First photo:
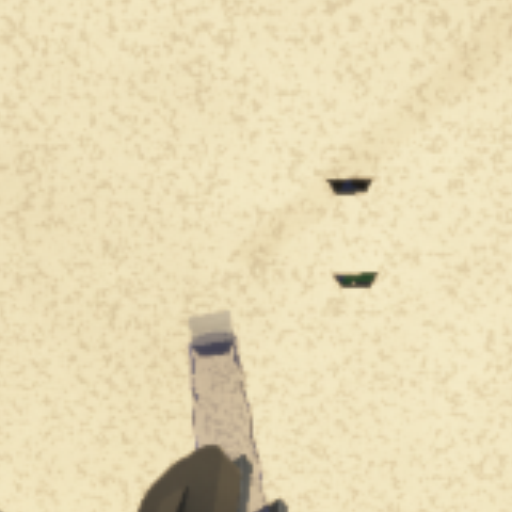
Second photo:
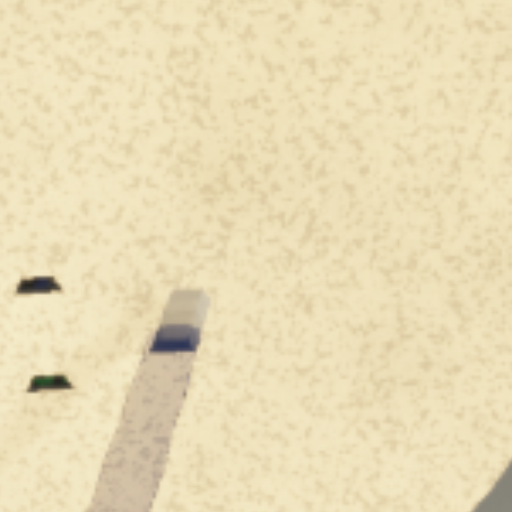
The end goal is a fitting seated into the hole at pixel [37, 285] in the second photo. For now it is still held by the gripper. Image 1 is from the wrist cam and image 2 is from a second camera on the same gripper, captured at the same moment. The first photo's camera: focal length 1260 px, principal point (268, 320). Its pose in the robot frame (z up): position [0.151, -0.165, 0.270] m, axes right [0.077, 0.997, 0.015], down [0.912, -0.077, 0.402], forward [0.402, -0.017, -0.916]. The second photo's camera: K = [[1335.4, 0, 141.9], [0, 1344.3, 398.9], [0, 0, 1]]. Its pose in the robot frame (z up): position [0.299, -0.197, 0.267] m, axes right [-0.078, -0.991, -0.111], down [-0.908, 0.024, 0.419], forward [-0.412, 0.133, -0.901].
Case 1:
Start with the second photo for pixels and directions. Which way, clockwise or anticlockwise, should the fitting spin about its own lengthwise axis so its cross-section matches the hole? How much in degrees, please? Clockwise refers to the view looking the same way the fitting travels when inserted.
clockwise, 3°

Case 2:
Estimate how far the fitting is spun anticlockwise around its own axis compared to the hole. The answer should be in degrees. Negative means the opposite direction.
3

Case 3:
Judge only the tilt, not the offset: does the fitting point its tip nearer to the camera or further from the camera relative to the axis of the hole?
nearer

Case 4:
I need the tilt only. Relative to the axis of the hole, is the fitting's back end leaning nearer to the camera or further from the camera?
further

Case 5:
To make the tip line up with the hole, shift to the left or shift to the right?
left

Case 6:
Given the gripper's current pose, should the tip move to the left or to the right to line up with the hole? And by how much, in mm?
left, 23 mm

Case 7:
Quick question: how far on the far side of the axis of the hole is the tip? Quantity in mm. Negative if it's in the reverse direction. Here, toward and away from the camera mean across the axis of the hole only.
-2

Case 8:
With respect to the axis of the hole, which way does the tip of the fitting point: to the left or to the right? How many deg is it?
right, 12°

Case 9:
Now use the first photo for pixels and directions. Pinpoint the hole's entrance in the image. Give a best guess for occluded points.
(355, 280)

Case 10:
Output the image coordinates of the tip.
(210, 318)

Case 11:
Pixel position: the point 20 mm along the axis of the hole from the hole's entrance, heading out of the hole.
(346, 330)

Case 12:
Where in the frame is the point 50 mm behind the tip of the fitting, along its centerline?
(224, 437)

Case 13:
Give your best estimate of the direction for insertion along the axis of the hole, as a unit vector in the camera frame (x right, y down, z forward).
[0.13, -0.41, 0.90]

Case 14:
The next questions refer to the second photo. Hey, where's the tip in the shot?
(188, 293)

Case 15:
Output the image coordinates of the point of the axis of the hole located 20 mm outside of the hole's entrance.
(32, 333)

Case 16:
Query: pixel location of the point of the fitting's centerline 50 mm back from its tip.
(125, 492)

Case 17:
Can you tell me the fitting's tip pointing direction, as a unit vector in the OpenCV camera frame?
[0.17, -0.52, 0.84]

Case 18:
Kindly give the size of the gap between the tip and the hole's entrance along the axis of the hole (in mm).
12 mm

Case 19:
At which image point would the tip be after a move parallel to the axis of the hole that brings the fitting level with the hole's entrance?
(183, 266)

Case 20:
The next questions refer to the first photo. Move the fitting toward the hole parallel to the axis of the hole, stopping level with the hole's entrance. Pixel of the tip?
(222, 289)
